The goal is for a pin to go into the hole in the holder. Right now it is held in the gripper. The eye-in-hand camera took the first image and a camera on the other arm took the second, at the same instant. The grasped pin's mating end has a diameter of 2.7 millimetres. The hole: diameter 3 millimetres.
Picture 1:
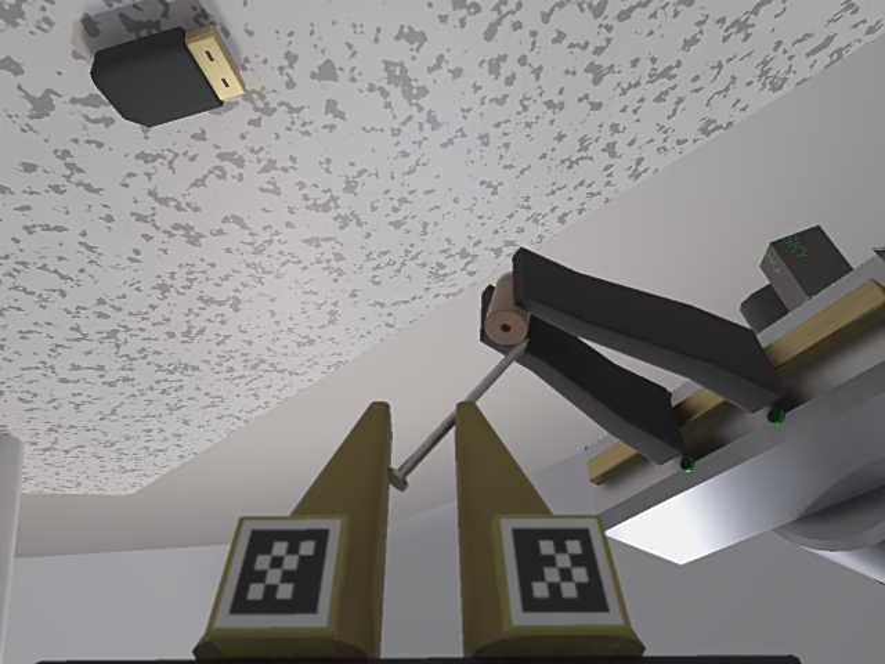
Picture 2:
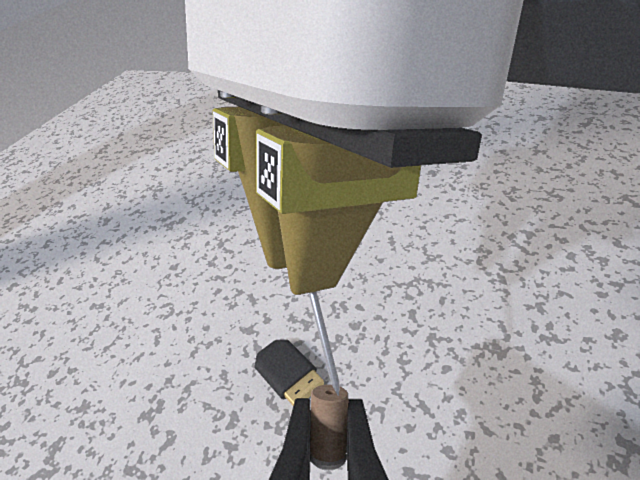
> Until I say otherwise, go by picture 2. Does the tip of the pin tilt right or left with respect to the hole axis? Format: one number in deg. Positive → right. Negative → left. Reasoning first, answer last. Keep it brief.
Tip at (338, 395)
30 mm back along its center line: (314, 300)
If it were straight, that would be at (341, 300)
The difference has a component of 27.4 px left
At about 3.22 px/mm, that's 27.4 / 3.22 = 8.5 mm
Its rear end leans asin(8.5 / 30) = 16° that way, so its tip points right
Answer: 16
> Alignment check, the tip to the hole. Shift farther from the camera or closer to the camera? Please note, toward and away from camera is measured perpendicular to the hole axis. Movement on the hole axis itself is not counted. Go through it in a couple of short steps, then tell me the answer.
Picture 2: tip at (338, 395), hole at (329, 392)
Picture 1: tip at (528, 338), hole at (505, 328)
Let g be the gap along the axis, d the offset away from picture 2's camera, and s the offset to the right in picture 2
s ≈ 2.8 mm
In picture 2 it looks -0.9 mm out along the axis: 0.9 g + 0.44 d = -0.9
In picture 1 it looks 6.7 mm across the axis (right is positive): -0.9 d + 0.44 s = 6.7
Solving: g = 2.0 mm, d = -6.1 mm
Answer: farther
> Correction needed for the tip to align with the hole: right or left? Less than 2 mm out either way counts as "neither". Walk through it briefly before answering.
Tip at (338, 395), hole at (329, 392)
Gap along the axis ≈ 2.1 mm
Pushed straight in, it lands at (338, 402)
Its miss has a component of 8.7 px right
Scale that way ≈ 3.17 px/mm
Offset = 8.7 / 3.17 = 2.7 mm
Answer: left
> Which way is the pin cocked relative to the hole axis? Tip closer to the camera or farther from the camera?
closer
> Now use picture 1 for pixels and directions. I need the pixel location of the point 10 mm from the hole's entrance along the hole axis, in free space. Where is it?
(500, 349)
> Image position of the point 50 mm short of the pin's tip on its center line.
(412, 462)
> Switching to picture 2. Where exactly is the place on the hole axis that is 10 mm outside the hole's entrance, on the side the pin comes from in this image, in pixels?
(330, 362)
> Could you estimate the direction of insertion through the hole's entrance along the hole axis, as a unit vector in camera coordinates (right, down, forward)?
[-0.02, 0.99, 0.13]
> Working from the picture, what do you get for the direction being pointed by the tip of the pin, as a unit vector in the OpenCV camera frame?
[0.25, 0.95, -0.19]
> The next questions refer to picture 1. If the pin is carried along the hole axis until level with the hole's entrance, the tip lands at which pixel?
(528, 334)
